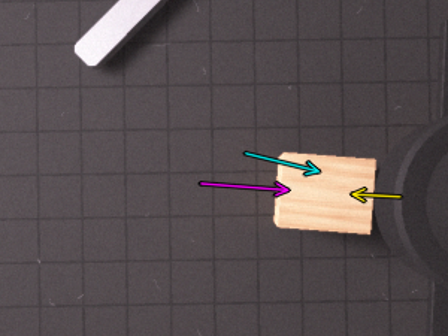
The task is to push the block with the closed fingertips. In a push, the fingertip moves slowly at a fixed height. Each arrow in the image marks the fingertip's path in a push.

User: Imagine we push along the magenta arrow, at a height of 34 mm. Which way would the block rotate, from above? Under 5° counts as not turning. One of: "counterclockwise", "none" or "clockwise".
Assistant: none
